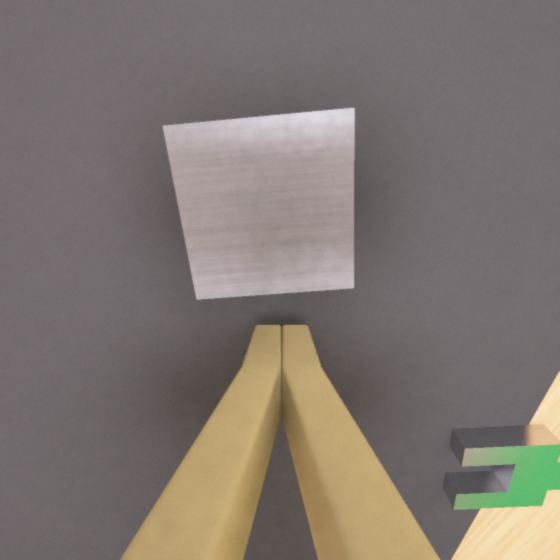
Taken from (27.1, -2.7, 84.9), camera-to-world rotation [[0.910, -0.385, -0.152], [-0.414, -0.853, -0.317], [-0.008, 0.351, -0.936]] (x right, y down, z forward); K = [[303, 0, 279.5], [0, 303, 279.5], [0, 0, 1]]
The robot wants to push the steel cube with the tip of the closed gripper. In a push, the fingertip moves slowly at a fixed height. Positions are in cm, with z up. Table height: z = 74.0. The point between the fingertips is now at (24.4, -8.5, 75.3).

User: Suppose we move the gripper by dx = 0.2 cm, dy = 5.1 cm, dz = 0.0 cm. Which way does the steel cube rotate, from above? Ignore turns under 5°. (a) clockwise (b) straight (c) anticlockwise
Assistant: a
